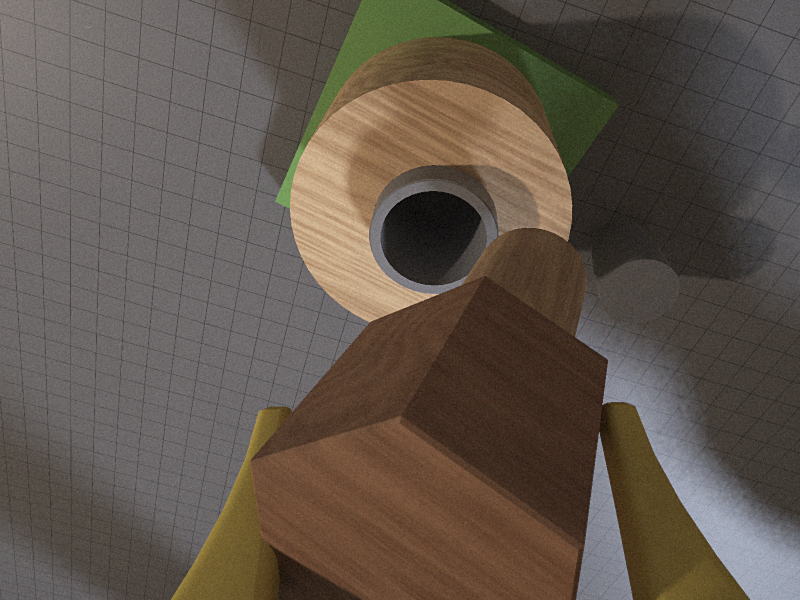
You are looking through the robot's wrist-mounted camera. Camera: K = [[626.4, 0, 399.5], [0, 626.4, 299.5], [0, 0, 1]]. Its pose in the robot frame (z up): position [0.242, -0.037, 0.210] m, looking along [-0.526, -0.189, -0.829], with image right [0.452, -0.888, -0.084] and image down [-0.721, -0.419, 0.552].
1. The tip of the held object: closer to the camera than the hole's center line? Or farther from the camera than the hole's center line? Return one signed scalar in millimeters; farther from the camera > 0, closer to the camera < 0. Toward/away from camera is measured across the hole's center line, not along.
5
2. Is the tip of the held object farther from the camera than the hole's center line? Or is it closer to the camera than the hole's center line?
farther
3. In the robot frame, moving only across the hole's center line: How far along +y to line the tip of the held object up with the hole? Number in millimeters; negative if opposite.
22
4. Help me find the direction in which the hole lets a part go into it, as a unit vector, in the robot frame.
[0.00, 0.00, -1.00]
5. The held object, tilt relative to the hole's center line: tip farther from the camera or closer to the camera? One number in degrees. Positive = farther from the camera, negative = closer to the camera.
9
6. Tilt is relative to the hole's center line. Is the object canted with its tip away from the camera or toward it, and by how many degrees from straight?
Tip away from the camera, 9°
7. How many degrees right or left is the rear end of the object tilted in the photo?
14° left.
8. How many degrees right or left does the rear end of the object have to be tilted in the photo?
14° right.
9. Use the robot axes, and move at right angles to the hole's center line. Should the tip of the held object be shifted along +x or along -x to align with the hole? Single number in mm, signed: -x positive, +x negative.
9
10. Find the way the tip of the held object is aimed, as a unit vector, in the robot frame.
[0.01, -0.29, -0.96]
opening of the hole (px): [433, 240]
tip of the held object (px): [530, 279]
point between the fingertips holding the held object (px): [446, 411]
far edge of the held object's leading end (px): [528, 328]
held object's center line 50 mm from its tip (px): [481, 393]
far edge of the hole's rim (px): [437, 285]
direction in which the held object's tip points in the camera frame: [0.34, -0.41, 0.84]
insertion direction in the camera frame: [0.08, -0.55, 0.83]
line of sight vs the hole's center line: 28°
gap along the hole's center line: 13 mm
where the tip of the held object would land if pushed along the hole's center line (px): [525, 252]
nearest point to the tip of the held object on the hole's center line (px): [431, 266]
